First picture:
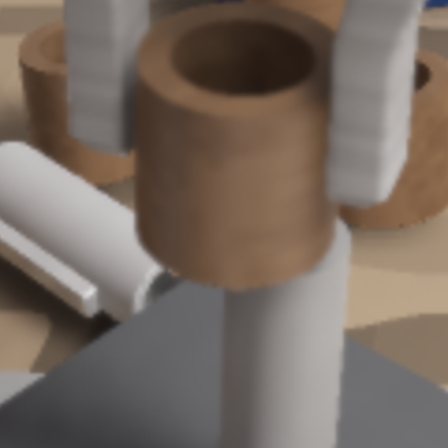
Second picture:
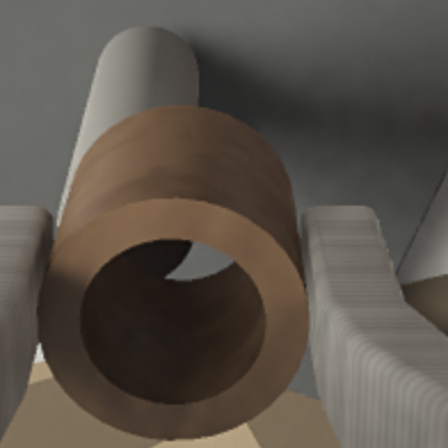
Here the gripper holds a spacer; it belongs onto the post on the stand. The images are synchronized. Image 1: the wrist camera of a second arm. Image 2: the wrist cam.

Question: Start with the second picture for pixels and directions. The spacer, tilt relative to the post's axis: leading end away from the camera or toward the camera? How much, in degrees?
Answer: 0.2° away
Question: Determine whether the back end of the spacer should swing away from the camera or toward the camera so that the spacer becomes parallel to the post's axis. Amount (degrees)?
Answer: 0.2° away
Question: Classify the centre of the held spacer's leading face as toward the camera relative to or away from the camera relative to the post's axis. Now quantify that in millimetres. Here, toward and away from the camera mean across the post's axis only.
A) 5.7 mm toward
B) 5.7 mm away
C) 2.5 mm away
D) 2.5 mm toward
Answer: D
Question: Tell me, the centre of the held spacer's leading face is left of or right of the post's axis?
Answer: right
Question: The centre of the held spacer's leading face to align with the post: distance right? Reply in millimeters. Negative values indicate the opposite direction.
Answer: -4.9
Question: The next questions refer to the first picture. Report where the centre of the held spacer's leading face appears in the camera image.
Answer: (234, 228)
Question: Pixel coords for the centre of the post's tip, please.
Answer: (288, 237)
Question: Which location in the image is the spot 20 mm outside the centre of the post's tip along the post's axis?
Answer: (297, 69)
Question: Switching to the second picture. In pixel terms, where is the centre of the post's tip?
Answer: (126, 224)
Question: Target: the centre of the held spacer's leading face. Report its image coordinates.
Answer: (181, 210)
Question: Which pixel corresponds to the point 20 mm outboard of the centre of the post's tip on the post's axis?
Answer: (111, 338)
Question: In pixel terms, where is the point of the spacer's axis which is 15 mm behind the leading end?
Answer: (175, 290)
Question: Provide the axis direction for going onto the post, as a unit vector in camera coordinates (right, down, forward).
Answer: [0.00, -0.31, 0.95]
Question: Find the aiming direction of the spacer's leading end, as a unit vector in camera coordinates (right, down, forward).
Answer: [0.01, -0.31, 0.95]
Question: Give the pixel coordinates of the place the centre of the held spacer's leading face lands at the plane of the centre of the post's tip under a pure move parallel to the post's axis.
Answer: (181, 204)
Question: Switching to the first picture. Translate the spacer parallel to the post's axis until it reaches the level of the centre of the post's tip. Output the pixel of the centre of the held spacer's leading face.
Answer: (234, 238)
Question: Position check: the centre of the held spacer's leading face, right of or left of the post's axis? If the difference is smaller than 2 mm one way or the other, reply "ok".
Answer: left
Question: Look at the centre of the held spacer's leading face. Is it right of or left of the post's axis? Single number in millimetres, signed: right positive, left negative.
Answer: -5.5
